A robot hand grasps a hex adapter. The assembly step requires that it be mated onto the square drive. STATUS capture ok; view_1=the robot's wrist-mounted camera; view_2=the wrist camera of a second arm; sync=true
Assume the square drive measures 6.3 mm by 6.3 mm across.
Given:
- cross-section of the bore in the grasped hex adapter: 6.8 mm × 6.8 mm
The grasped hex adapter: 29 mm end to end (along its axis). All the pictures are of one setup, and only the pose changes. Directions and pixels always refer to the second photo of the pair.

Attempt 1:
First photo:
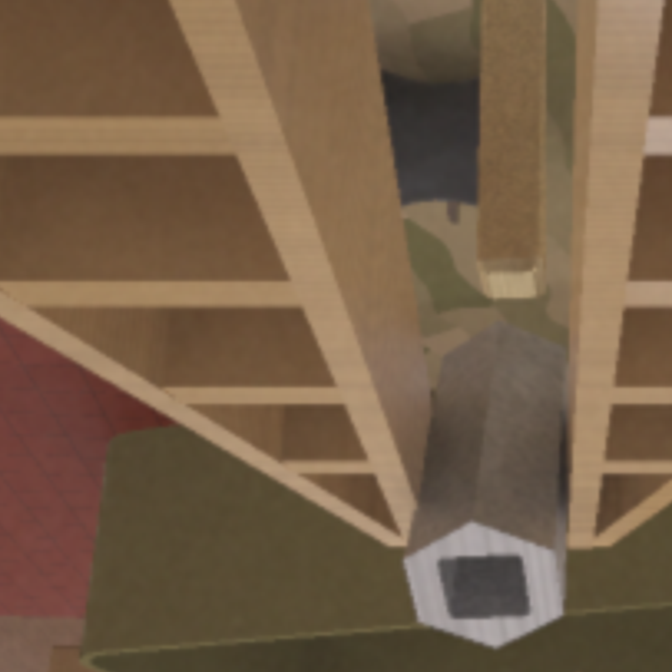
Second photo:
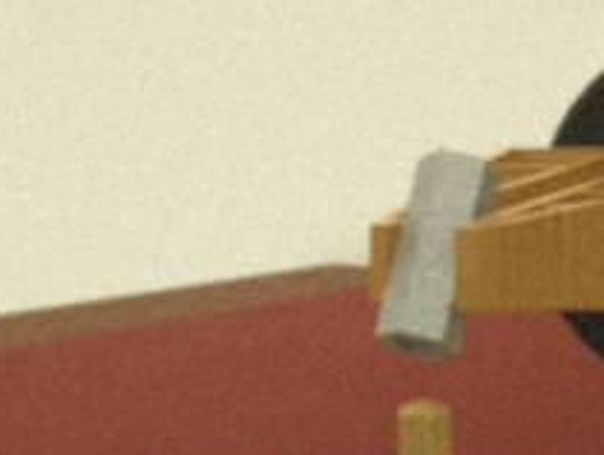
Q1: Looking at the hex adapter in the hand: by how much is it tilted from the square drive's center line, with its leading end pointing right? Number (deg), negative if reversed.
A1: -14
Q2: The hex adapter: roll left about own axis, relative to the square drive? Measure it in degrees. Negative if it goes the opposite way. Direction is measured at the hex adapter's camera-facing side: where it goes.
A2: -2
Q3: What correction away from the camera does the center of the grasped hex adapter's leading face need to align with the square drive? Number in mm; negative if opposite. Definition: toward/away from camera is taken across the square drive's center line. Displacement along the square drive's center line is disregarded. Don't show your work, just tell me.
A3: 1.1

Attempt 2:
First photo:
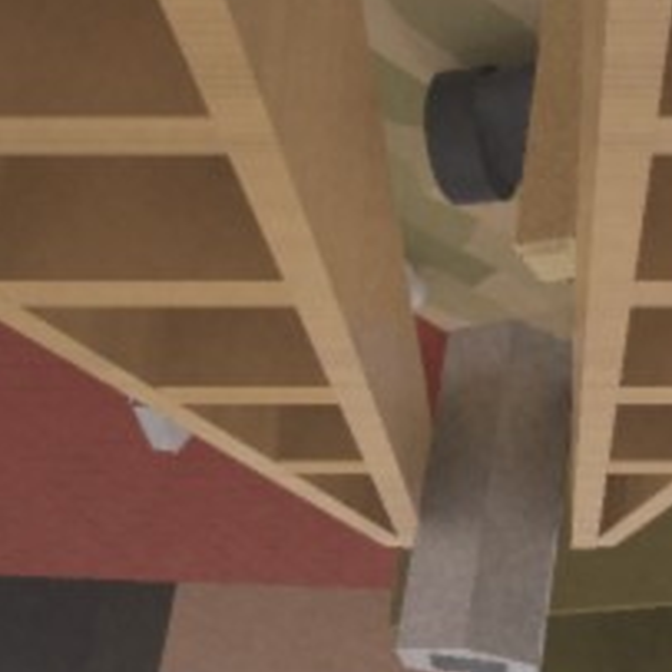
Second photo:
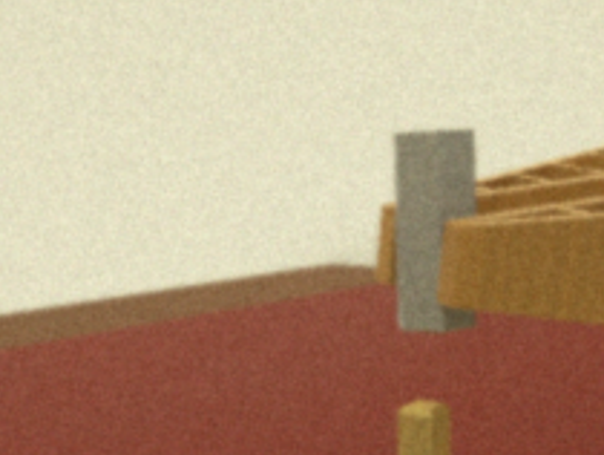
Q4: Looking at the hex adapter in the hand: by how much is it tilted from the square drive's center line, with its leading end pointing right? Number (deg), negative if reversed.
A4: 1
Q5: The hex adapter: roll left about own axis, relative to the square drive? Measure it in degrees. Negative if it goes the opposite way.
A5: 24
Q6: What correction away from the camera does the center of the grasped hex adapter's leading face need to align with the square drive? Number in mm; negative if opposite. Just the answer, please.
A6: -4.3

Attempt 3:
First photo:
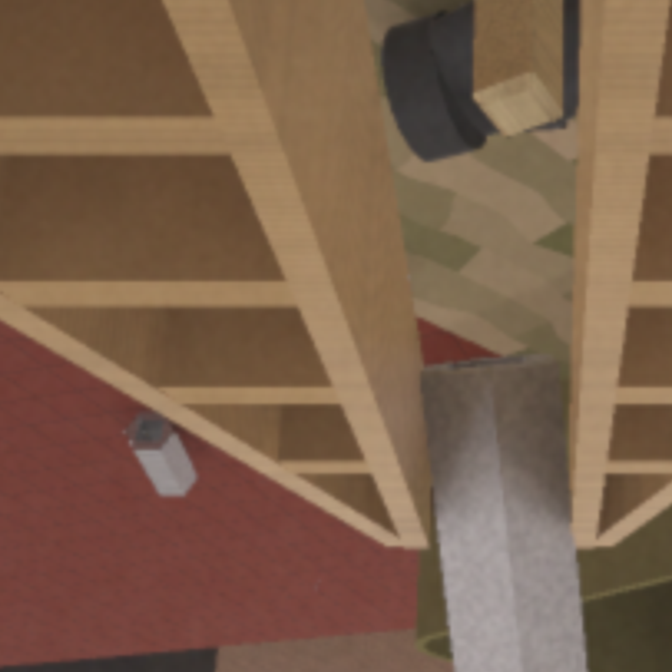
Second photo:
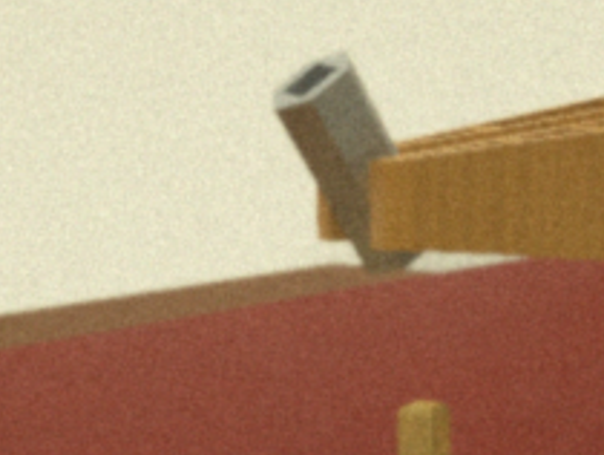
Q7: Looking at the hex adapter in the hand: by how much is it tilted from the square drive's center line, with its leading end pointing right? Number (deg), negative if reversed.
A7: 25
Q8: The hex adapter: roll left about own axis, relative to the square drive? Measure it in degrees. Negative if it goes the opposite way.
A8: 30
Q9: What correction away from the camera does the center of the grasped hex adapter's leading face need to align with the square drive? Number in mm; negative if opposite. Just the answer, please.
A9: -0.8
